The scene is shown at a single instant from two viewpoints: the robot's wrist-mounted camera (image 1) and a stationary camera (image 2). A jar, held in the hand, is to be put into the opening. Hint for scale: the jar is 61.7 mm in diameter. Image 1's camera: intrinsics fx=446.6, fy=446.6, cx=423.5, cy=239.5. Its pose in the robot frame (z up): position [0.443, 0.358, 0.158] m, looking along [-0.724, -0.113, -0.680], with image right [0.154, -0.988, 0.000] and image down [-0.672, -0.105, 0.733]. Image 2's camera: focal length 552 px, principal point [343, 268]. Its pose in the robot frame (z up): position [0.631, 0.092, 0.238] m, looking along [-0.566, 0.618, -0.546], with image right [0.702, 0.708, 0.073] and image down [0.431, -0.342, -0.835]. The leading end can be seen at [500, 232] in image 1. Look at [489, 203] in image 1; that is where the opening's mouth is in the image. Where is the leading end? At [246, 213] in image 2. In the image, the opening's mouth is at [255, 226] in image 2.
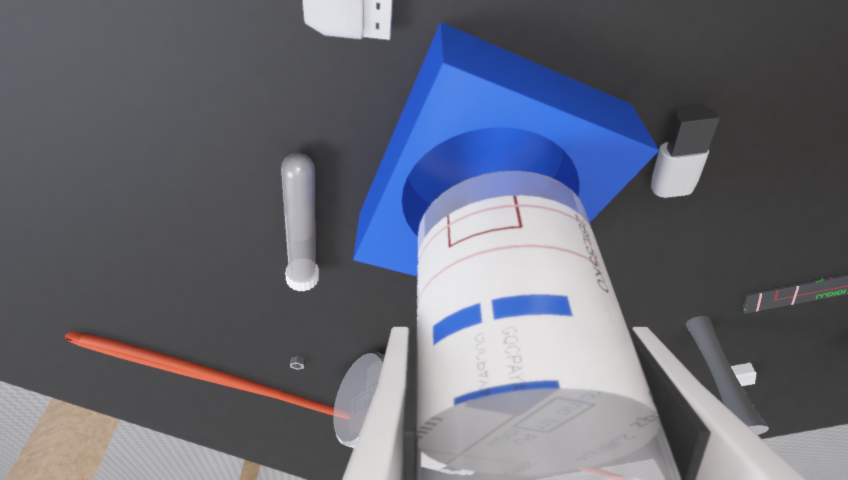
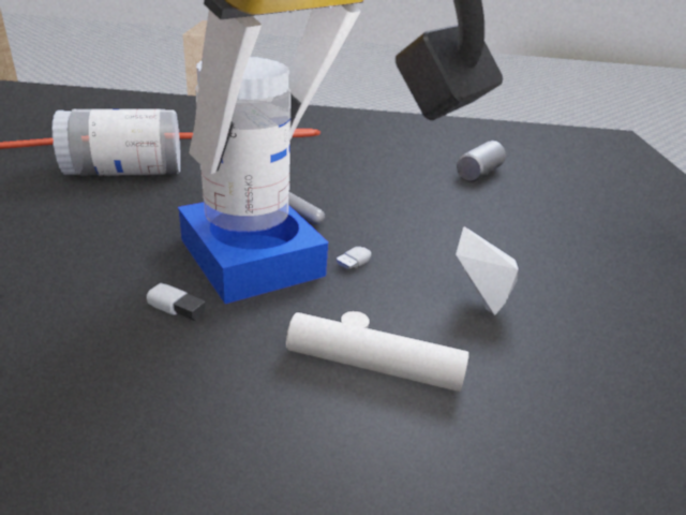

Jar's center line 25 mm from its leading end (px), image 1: [508, 285]
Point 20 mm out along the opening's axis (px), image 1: [494, 241]
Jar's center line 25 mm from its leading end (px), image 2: [246, 182]
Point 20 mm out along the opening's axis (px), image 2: [254, 202]
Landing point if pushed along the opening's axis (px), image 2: [247, 225]
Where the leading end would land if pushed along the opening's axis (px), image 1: [497, 212]
